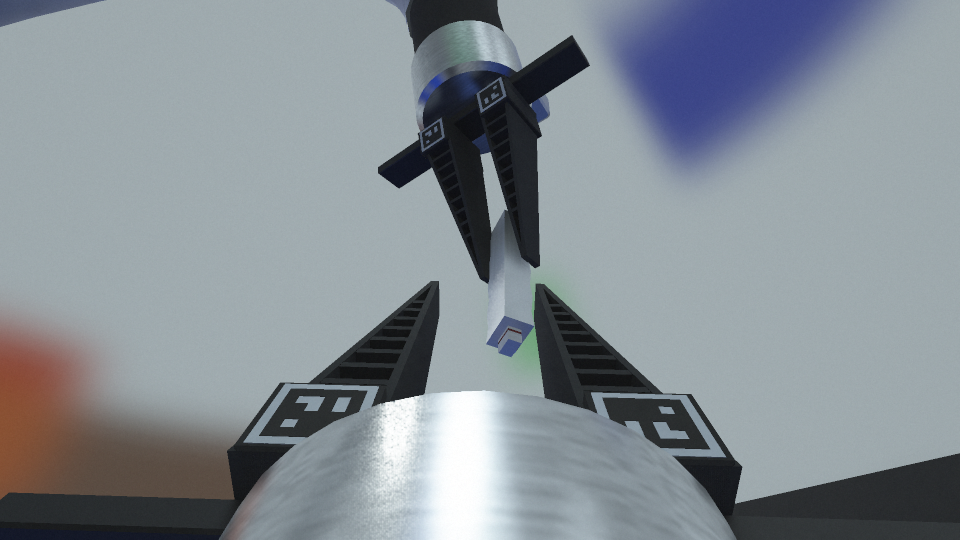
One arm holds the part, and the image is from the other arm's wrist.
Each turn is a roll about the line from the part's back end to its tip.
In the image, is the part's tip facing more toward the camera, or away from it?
Toward
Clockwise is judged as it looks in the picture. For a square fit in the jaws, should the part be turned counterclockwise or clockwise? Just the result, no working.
Clockwise
